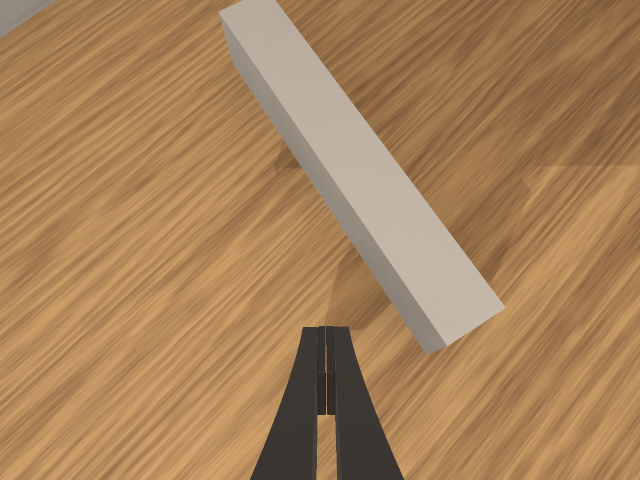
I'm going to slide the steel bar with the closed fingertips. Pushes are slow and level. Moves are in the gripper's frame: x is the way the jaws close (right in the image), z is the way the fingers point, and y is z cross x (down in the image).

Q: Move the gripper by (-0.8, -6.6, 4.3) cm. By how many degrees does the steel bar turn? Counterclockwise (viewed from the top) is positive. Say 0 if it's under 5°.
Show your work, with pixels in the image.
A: The push goes from (325, 344) to (302, 114).
In the image, it goes mostly up.
The center of mass is at (342, 161). Projected to the push's height, it's at (341, 167).
The push's line passes left of the center of mass.
Pushing up, left of the center of mass, turns it clockwise.
Answer: -8
